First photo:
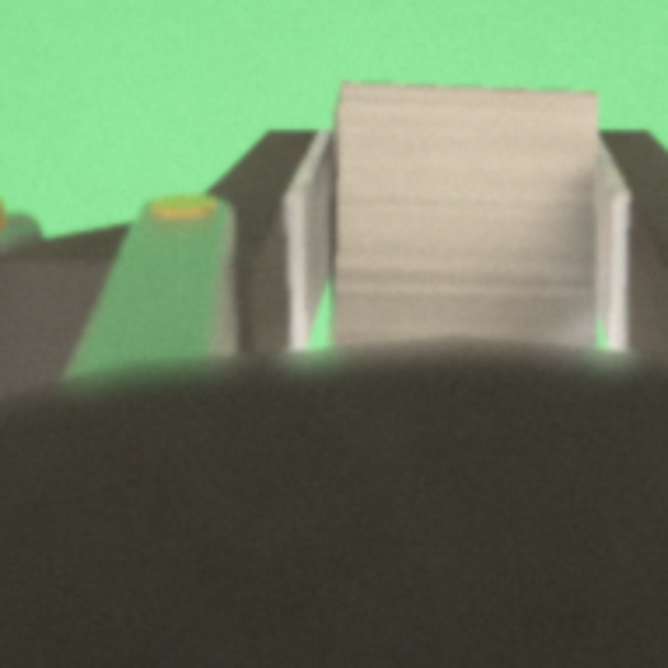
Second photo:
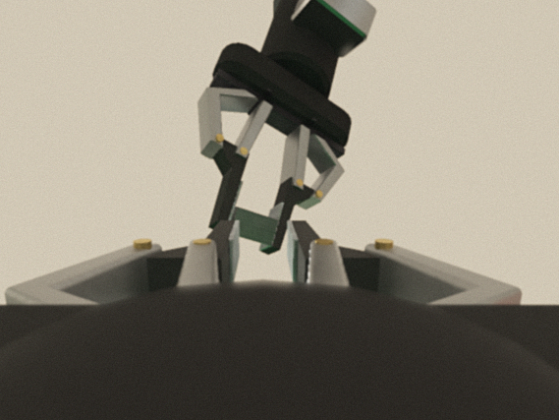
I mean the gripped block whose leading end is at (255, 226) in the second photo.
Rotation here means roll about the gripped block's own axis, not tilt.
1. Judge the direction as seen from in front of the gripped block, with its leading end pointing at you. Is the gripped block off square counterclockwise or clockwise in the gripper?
Counterclockwise

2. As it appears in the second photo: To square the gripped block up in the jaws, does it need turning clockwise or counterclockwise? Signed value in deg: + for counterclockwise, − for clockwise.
-8
